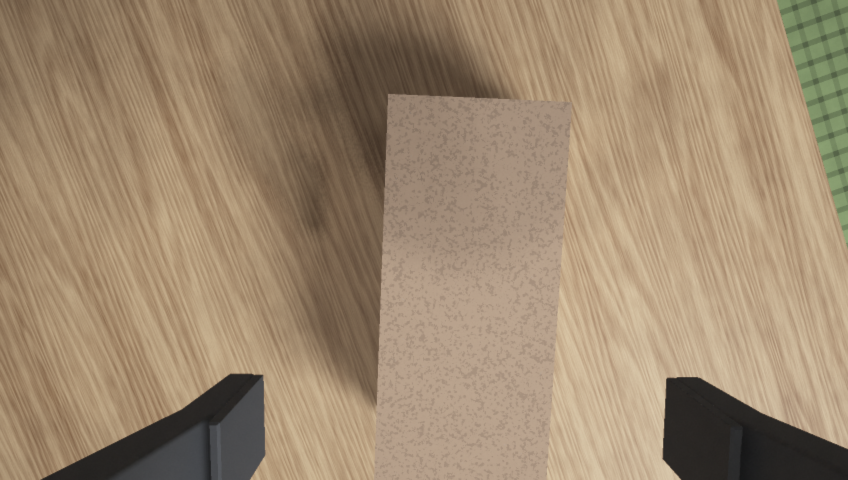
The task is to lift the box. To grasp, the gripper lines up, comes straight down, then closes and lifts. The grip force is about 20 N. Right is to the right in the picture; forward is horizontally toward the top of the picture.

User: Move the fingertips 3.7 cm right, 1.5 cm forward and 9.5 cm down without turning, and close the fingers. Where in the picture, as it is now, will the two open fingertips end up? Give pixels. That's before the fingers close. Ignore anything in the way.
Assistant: (417, 288) and (646, 290)

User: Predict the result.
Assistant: A finger hits the box on the way in.

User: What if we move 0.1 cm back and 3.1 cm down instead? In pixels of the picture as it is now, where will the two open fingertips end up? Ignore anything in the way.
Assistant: (296, 376) and (616, 379)

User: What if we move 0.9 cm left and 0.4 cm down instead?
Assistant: (234, 407) and (619, 410)

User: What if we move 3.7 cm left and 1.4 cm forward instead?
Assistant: (116, 360) and (517, 363)

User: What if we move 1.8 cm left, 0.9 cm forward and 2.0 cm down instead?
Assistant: (223, 354) and (569, 357)

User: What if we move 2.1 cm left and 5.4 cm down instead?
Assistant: (254, 350) and (534, 352)

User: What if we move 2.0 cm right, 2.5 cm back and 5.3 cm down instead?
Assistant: (367, 418) and (645, 420)
